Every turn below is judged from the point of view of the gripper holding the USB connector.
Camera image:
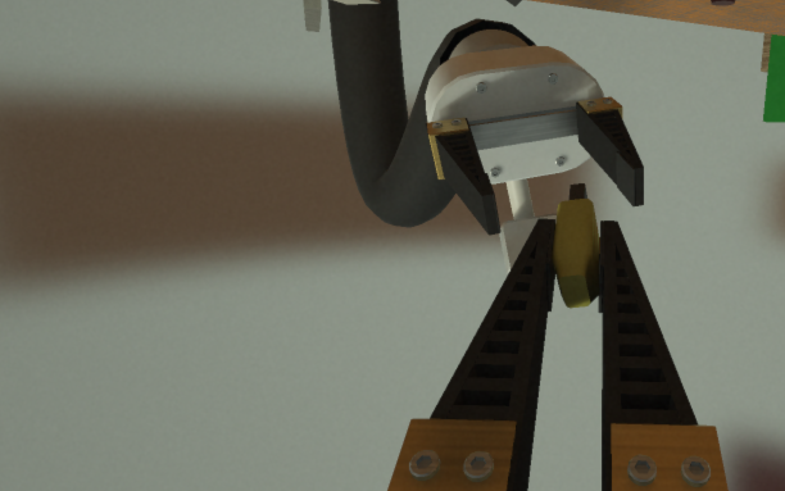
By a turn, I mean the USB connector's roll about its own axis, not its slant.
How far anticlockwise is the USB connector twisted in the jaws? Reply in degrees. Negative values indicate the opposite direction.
10

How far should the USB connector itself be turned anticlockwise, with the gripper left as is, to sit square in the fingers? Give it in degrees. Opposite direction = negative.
-10
